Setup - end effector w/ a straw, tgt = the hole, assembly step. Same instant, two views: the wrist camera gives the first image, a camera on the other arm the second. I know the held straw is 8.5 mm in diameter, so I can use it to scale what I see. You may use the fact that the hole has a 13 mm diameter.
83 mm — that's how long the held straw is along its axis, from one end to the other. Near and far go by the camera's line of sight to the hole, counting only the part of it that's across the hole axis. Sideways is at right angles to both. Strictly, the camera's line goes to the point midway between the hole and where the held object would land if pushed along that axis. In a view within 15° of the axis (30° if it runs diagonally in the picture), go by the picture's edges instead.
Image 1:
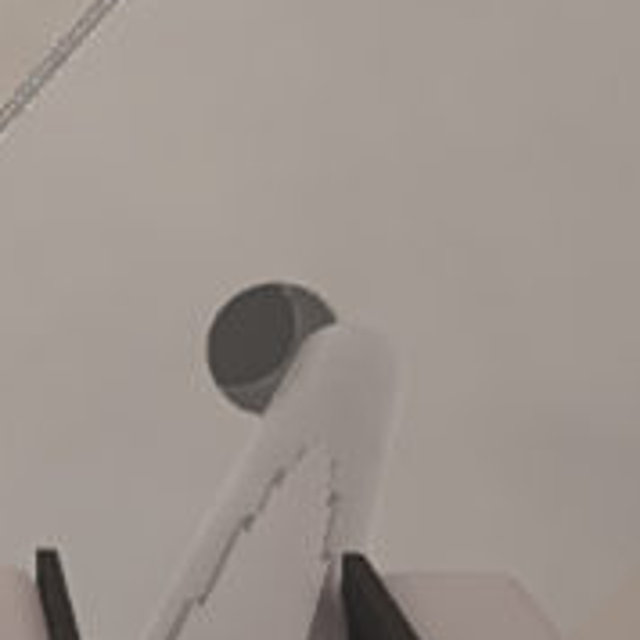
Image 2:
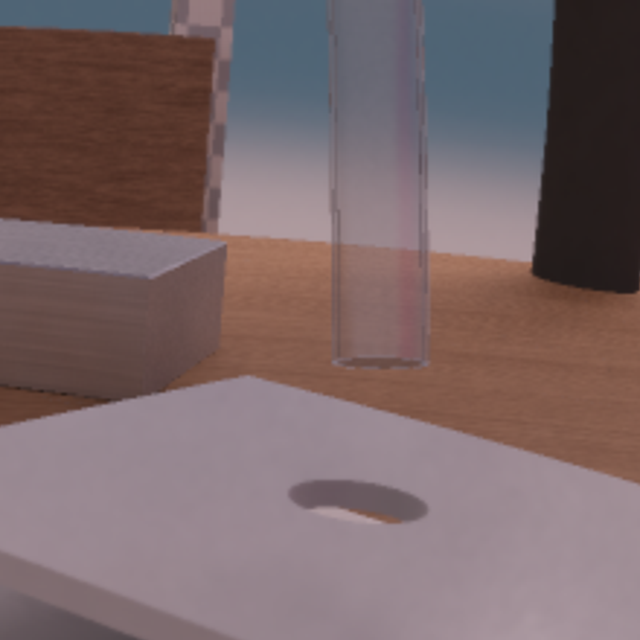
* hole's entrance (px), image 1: [278, 351]
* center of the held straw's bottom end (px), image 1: [349, 373]
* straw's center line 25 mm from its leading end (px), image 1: [323, 442]
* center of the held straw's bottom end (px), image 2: [380, 363]
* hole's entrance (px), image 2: [358, 500]
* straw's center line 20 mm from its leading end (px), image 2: [378, 142]
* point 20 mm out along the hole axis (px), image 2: [382, 284]
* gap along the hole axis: 13.4 mm
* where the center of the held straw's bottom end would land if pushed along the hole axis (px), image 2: [363, 508]
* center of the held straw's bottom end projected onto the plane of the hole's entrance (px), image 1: [305, 350]

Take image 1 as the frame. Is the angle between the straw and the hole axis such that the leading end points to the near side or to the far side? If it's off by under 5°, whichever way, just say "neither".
far side

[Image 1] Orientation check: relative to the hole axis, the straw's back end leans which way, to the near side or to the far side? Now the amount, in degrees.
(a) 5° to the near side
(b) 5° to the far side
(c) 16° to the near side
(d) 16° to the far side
c

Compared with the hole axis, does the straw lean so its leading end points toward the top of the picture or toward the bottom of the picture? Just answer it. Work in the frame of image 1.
up

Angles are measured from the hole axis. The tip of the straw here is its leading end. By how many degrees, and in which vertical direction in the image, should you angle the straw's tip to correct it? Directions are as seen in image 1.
12° down

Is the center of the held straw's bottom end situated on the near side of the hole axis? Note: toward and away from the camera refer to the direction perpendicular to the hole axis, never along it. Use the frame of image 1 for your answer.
no

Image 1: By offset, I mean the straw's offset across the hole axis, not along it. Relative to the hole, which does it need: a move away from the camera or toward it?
toward

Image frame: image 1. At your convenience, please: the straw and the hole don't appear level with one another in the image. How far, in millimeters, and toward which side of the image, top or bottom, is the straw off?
Toward the top, 1.3 mm

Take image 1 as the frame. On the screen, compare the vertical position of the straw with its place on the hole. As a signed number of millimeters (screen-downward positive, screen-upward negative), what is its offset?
-1.3 mm

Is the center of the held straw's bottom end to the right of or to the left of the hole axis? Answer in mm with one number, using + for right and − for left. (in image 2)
0.6

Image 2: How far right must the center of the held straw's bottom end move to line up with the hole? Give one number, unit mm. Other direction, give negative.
-0.6
